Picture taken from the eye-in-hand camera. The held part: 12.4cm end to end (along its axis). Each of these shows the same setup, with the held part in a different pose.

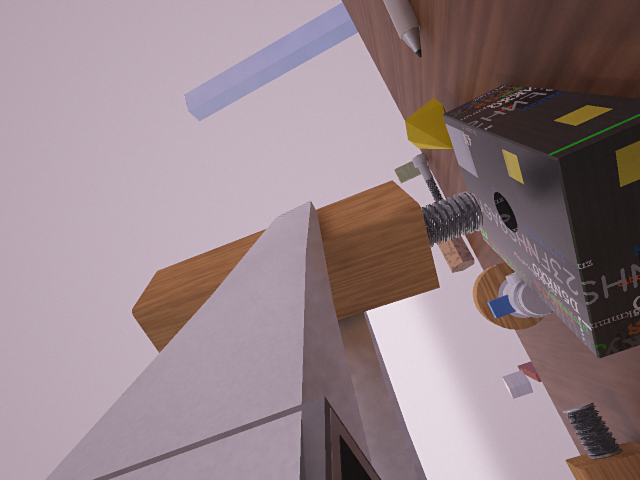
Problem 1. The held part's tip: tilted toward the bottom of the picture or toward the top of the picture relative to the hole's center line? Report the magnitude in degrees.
Down, 3.7°
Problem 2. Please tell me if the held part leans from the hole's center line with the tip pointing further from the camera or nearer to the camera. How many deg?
Further, 8.6°
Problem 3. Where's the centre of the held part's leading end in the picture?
x=472, y=210
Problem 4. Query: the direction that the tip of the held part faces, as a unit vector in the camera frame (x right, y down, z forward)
[0.94, -0.34, -0.05]

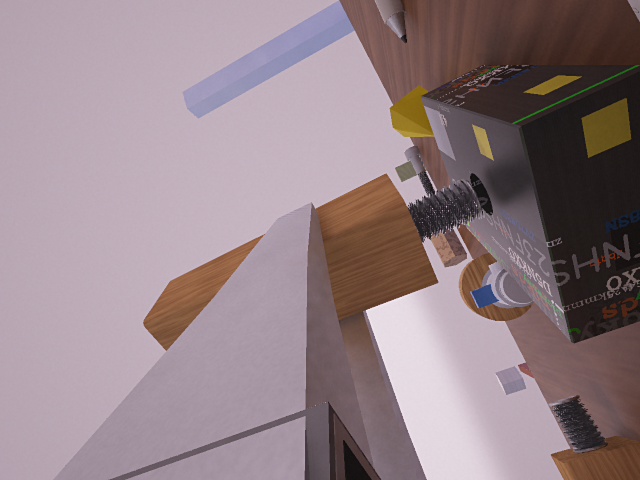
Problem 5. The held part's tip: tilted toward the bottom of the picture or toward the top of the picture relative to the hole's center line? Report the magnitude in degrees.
Up, 0.1°
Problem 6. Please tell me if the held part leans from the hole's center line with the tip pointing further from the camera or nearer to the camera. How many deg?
Further, 0.3°
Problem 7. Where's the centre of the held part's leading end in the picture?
x=472, y=197
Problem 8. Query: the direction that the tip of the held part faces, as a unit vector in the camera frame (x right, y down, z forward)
[0.89, -0.41, -0.19]
